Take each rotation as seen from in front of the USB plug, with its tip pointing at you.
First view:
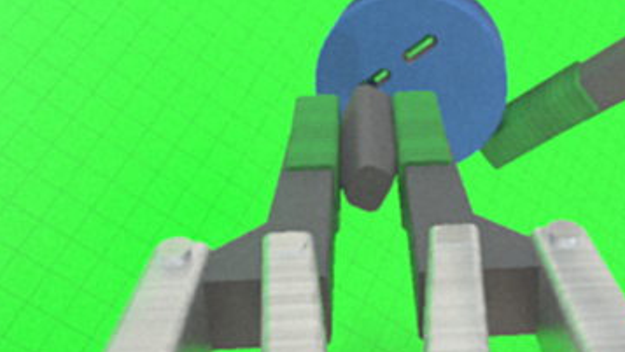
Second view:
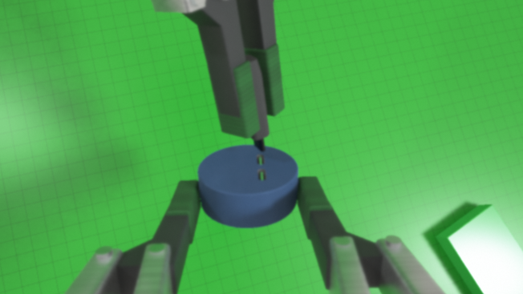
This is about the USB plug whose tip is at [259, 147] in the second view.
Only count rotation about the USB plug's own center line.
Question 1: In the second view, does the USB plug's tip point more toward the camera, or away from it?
Away
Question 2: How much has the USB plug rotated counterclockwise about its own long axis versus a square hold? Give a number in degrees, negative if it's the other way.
+28.3
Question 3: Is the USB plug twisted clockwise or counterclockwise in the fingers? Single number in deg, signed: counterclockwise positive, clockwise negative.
+28.3
